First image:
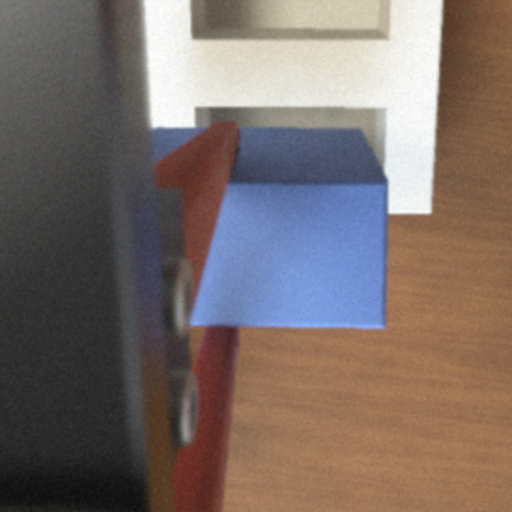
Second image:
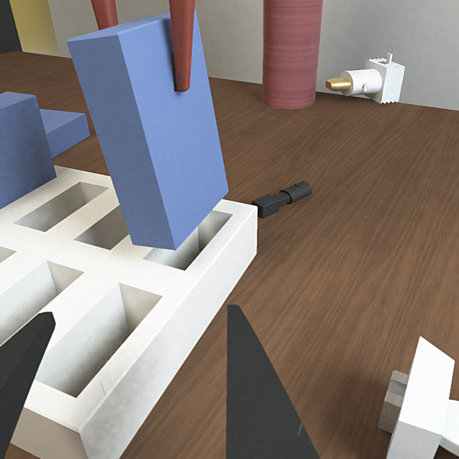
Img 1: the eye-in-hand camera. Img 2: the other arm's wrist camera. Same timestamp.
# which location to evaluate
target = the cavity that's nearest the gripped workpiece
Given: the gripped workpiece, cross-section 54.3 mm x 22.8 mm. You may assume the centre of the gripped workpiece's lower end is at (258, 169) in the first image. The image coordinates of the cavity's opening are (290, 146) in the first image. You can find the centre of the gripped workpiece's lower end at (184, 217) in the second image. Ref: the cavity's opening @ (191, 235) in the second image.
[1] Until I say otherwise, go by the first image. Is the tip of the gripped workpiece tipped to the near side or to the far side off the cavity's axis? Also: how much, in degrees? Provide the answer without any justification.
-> 8.0 degrees to the far side

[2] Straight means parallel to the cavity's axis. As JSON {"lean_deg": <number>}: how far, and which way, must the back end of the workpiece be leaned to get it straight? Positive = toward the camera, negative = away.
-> {"lean_deg": -8.0}

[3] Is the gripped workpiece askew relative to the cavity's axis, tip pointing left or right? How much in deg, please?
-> 2.7 degrees right

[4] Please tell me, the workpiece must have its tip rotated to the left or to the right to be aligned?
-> To the left.

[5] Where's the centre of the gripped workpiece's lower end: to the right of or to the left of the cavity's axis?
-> left

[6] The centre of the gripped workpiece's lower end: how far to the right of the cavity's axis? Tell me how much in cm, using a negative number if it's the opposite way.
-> -0.79

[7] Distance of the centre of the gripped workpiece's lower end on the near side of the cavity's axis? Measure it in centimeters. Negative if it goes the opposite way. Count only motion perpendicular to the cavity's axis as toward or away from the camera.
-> -0.33
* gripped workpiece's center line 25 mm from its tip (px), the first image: (248, 185)
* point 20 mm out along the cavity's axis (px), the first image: (289, 166)
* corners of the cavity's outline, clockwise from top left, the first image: (194, 106), (387, 107), (384, 185), (197, 185)
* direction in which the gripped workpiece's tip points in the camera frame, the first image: [0.03, -0.14, 0.99]
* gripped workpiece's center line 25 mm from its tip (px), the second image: (172, 169)
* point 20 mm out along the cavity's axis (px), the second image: (188, 201)
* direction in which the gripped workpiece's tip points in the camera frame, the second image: [0.16, 0.85, 0.50]
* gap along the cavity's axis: 1.58 cm
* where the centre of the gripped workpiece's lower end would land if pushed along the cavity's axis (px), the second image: (186, 244)
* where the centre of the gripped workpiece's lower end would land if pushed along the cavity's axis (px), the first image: (262, 153)
